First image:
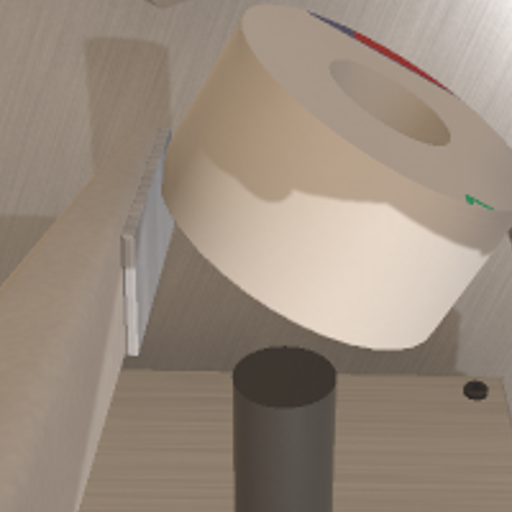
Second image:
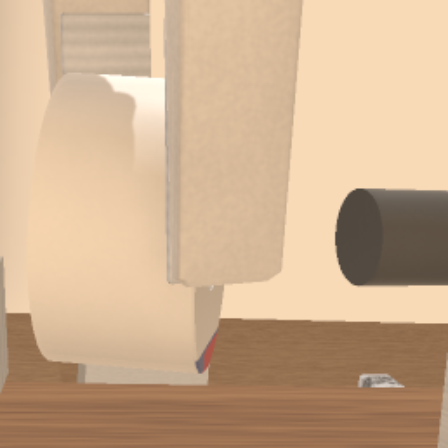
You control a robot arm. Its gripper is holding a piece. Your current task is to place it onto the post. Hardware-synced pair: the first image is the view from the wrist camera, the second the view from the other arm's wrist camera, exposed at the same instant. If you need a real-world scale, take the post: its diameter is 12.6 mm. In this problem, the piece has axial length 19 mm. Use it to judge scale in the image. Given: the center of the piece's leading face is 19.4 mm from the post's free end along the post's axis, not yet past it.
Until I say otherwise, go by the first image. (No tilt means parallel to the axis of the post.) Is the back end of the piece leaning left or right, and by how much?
Right, 29°
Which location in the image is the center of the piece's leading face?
[300, 238]
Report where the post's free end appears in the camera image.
[284, 376]
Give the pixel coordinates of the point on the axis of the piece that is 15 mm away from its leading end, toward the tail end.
[369, 133]
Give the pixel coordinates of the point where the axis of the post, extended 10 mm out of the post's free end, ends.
[285, 305]
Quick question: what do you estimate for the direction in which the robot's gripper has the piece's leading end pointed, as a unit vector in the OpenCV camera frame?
[-0.51, 0.78, 0.38]
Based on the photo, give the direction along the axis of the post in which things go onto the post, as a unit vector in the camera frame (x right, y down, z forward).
[-0.02, 0.90, 0.44]
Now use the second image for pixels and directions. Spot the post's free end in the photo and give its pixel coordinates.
[358, 237]
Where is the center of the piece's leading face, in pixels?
[215, 229]
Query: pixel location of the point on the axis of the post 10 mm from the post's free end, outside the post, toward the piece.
[288, 236]
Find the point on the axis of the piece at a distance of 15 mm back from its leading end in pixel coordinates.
[97, 220]
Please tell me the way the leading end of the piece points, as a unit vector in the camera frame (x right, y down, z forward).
[0.99, 0.08, -0.10]
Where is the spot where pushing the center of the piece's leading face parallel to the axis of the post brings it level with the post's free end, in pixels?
[352, 231]
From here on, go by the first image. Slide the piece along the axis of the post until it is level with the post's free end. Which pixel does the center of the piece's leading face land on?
[297, 378]
